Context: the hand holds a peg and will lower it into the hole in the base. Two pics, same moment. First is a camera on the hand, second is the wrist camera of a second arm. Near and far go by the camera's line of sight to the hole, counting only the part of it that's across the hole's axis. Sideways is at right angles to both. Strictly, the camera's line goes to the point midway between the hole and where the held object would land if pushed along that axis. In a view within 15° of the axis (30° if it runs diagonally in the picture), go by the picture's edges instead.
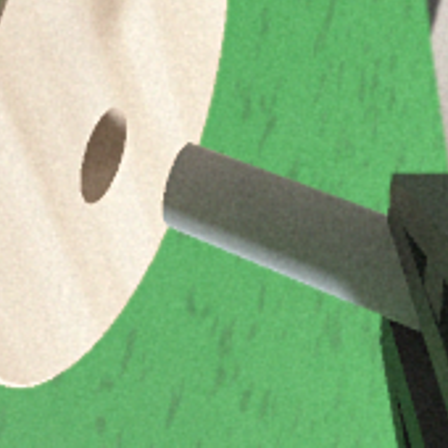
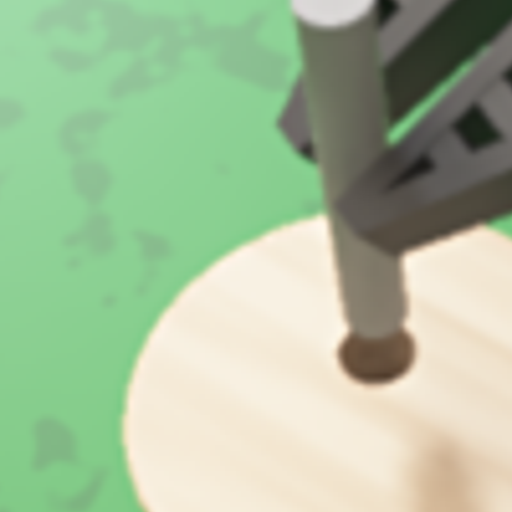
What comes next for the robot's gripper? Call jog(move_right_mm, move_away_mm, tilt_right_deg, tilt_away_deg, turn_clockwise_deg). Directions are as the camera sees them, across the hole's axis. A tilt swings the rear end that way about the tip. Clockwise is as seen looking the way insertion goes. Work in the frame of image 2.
jog(-0.4, 0.1, 0, 0, 0)
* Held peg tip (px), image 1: [180, 183]
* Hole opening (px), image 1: [104, 154]
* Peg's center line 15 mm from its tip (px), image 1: [347, 249]
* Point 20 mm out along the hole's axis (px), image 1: [313, 235]
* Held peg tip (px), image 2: [375, 309]
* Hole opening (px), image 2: [377, 352]
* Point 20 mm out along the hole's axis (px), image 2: [362, 238]
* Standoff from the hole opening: 8 mm
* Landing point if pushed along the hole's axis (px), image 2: [381, 352]
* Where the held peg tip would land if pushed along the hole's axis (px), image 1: [102, 153]
